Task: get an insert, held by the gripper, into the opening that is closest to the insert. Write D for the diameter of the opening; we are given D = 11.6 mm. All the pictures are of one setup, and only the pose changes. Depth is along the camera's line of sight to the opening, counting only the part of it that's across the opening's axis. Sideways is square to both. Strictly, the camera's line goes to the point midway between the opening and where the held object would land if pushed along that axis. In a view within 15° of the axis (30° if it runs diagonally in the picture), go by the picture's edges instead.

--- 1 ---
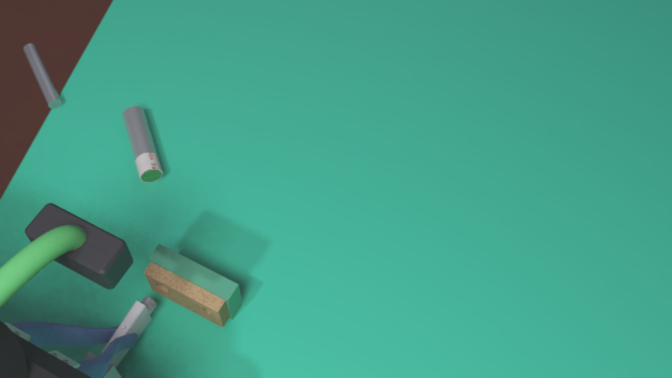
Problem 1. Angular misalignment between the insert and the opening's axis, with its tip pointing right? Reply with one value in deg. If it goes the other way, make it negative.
0

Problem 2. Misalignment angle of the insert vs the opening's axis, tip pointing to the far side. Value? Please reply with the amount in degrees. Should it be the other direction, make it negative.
0

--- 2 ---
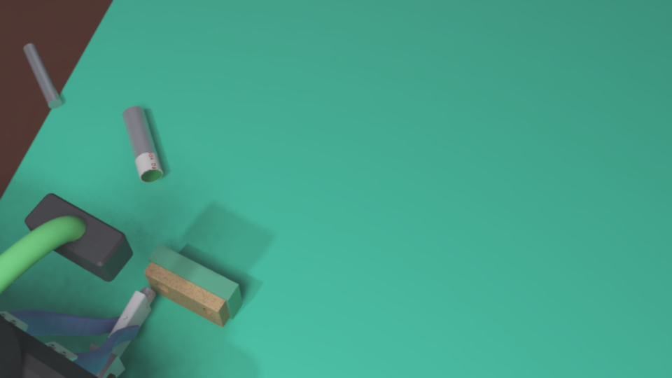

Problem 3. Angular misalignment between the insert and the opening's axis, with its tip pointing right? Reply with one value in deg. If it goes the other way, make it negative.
-3

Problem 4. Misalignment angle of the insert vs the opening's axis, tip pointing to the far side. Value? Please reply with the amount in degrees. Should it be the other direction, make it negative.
3

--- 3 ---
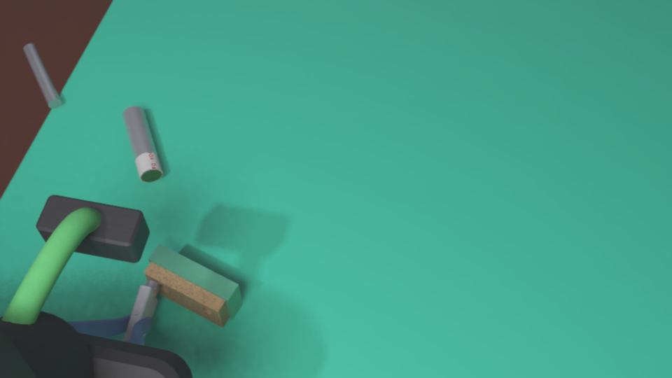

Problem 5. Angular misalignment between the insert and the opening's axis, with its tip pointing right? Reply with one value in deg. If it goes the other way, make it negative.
-16
